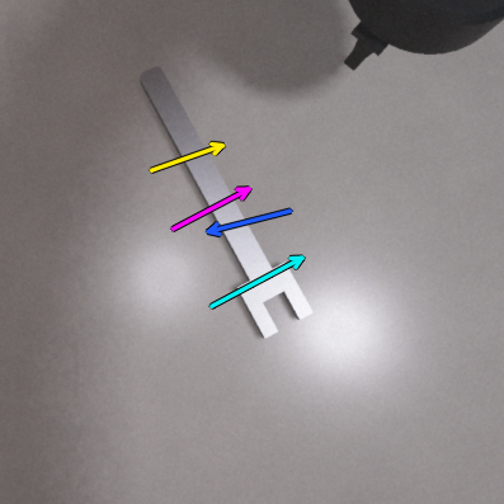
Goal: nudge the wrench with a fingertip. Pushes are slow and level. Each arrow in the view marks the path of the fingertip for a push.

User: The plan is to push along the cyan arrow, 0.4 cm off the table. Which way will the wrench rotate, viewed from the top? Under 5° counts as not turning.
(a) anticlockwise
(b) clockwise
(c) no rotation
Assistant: a

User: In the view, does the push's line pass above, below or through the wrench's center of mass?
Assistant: Below it

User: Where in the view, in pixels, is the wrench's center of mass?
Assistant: (223, 207)

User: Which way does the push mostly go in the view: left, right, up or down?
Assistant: right

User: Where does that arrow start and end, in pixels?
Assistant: From (211, 306) to (302, 258)
